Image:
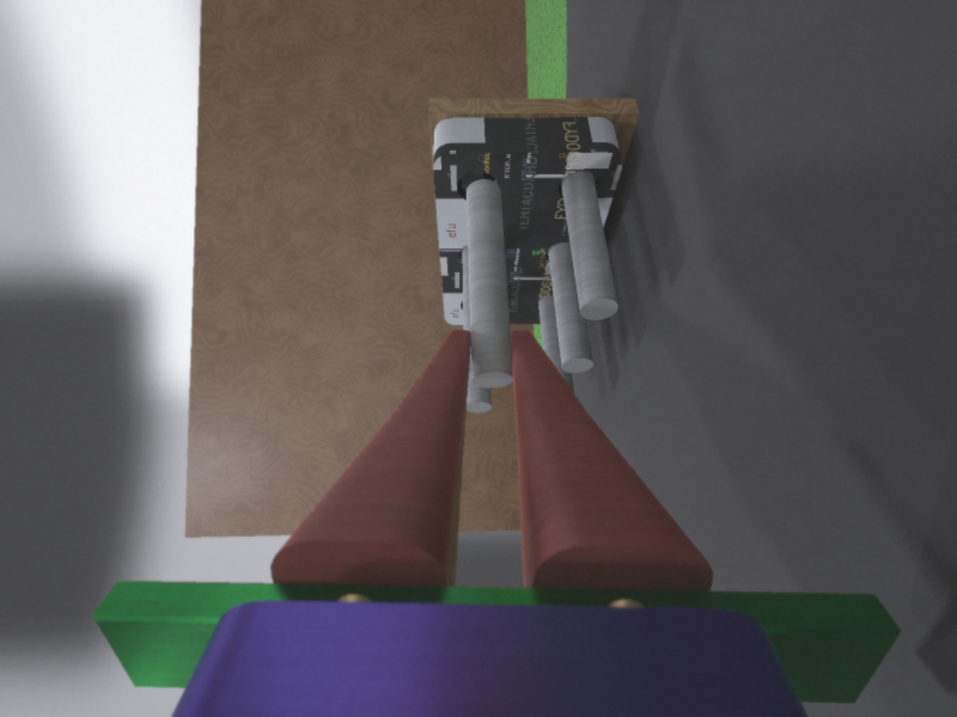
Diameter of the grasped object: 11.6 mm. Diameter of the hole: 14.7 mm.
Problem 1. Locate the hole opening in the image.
(477, 187)

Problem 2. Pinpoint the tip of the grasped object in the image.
(483, 192)

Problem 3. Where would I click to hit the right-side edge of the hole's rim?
(497, 186)

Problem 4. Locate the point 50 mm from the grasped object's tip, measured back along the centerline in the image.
(489, 322)

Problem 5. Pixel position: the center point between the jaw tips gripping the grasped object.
(491, 338)

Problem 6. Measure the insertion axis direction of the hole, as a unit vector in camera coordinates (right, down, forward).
[-0.02, -0.87, 0.49]

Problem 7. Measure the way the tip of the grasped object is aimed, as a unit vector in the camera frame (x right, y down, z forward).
[-0.03, -0.91, 0.42]

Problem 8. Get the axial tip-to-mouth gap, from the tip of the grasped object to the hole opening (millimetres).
11.3 mm

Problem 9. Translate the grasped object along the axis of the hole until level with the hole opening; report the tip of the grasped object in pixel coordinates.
(482, 168)

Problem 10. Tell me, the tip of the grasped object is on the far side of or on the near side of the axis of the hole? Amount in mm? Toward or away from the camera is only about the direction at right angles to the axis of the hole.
Near side, 8.3 mm

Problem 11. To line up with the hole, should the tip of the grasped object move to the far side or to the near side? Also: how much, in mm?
Far side, 8.3 mm

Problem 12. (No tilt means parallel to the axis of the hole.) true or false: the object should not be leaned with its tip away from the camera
false

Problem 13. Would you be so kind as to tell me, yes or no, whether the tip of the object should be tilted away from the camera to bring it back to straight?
Yes

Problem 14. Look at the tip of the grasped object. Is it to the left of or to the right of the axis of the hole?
Right

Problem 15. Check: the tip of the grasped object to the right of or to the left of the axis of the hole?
Right

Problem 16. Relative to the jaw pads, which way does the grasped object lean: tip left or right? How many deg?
Left, 3°
